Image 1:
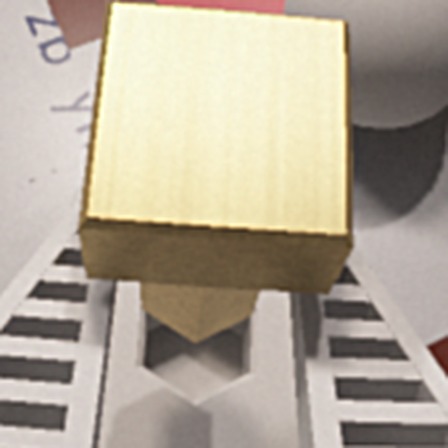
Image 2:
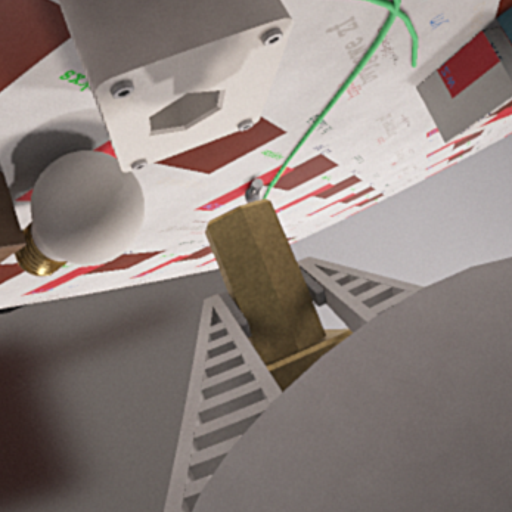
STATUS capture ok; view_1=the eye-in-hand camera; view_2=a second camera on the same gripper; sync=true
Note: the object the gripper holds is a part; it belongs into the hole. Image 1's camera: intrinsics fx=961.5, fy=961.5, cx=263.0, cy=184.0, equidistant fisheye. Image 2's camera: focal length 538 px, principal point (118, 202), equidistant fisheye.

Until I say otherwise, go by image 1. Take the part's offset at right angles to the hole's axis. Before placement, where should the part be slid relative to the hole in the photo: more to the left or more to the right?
It should be slid more to the right.
